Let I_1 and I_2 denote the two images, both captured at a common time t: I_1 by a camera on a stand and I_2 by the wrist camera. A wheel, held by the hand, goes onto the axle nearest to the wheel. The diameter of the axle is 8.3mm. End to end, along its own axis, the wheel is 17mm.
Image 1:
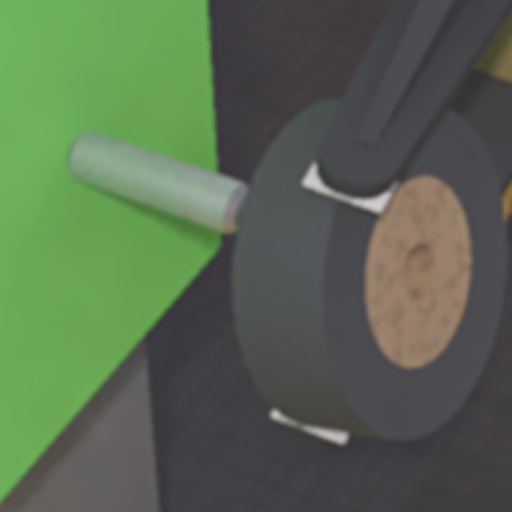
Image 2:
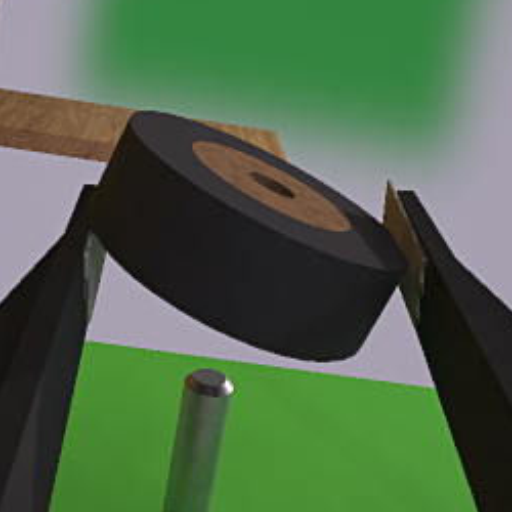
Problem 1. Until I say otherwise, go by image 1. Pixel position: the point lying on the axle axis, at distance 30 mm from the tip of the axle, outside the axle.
[411, 271]

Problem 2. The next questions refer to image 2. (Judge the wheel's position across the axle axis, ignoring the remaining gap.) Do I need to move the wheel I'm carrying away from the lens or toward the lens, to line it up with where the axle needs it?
I need to move it toward the lens.

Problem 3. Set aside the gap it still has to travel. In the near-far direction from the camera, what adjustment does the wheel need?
Move it nearer the camera.

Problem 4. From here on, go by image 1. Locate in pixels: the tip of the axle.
[243, 211]

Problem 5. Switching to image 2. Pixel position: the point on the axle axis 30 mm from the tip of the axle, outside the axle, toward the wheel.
[240, 209]

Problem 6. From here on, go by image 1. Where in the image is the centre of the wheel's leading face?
[327, 262]

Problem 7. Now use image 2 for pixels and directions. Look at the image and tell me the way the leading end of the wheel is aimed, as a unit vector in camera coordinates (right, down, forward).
[-0.45, 0.86, 0.23]

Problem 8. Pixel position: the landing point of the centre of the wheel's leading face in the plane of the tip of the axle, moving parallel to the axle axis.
[208, 365]

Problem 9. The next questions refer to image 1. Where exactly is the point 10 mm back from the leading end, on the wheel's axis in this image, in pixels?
[381, 267]

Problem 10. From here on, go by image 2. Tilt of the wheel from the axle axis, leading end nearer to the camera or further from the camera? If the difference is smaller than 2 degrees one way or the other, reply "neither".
Nearer

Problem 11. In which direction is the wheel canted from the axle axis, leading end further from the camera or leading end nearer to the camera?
Nearer

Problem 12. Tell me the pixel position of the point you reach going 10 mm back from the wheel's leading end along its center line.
[252, 221]

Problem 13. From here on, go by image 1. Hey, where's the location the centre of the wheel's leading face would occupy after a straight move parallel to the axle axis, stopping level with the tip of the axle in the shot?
[230, 227]

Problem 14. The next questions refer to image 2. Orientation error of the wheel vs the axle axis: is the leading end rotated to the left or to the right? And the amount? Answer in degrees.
17 degrees left

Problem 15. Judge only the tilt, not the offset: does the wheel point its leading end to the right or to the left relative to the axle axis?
Left

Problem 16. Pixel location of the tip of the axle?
[210, 376]

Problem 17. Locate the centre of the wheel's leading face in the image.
[224, 272]
